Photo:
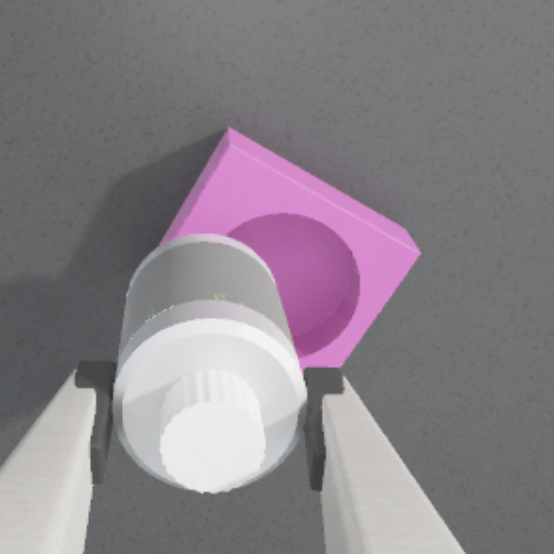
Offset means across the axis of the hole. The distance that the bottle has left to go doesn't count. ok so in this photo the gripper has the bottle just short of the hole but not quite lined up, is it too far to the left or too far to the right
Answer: too far to the left
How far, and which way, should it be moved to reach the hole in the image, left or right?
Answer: 19.8 mm right
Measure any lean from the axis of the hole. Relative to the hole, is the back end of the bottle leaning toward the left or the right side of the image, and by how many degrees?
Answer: Toward the right side, 3 degrees
